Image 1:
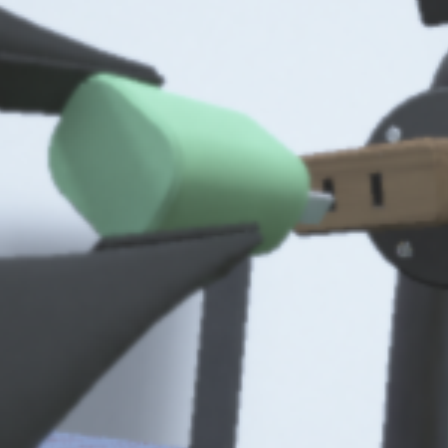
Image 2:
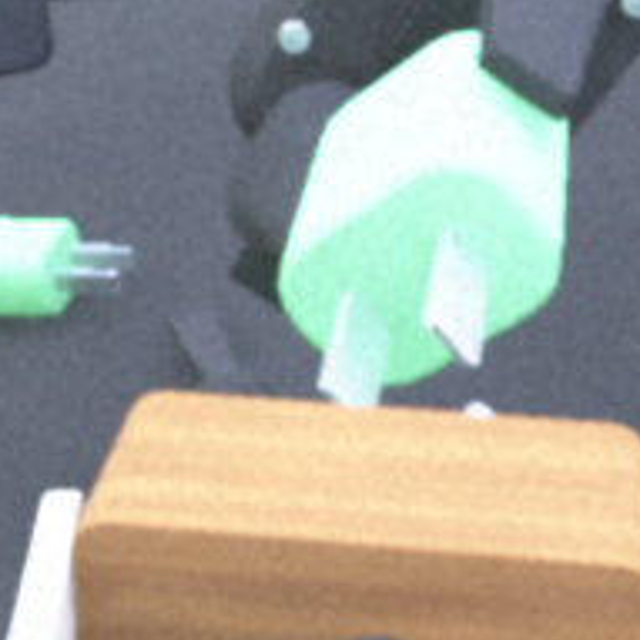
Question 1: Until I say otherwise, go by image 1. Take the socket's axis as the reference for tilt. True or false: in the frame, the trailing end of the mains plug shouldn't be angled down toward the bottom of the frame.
False
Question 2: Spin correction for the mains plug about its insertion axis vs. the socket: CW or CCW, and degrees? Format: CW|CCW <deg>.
CCW 40
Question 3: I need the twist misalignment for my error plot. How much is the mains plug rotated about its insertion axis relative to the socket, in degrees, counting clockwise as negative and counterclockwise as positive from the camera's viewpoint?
-40°
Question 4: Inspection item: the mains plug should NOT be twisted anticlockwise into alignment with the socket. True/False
False
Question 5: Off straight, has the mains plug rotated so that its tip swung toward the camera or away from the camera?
Toward the camera
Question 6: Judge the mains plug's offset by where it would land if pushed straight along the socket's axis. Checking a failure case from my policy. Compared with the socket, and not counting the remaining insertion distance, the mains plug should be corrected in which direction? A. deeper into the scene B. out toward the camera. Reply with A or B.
A
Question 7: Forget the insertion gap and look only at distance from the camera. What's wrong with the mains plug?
Too close to the camera.
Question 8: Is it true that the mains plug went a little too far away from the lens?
No
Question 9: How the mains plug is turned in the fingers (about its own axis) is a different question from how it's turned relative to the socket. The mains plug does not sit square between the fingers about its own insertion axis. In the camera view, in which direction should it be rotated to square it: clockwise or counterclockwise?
Clockwise
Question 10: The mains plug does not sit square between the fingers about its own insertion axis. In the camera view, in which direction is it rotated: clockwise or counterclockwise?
Counterclockwise
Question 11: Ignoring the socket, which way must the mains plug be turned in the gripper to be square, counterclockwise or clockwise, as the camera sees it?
It must be turned clockwise in the gripper.
